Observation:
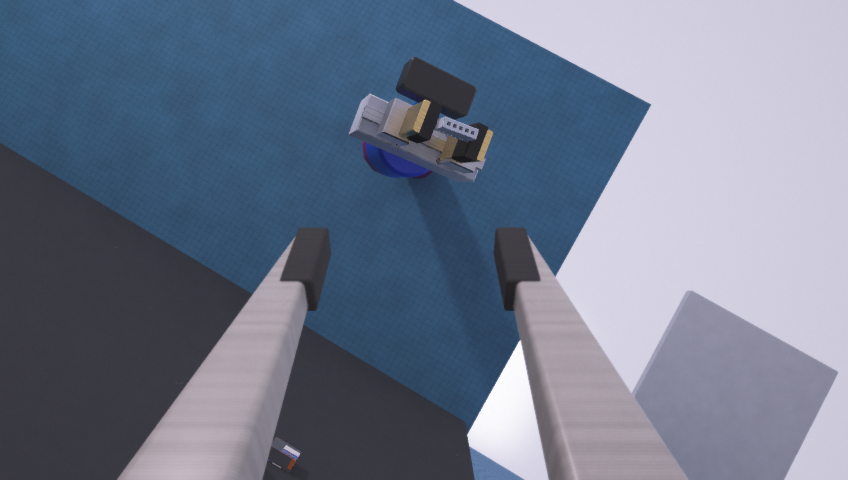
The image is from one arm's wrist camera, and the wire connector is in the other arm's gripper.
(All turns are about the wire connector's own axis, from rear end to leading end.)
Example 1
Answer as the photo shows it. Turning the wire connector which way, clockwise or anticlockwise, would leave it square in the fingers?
clockwise
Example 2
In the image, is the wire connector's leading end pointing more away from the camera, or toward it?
toward
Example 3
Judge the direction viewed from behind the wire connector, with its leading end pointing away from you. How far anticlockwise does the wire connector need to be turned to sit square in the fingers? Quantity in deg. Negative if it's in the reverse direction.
4
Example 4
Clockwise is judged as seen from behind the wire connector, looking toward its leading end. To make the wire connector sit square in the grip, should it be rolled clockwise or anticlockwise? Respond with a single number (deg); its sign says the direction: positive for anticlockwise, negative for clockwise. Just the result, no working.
4
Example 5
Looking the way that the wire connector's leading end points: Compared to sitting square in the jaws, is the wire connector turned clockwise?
yes
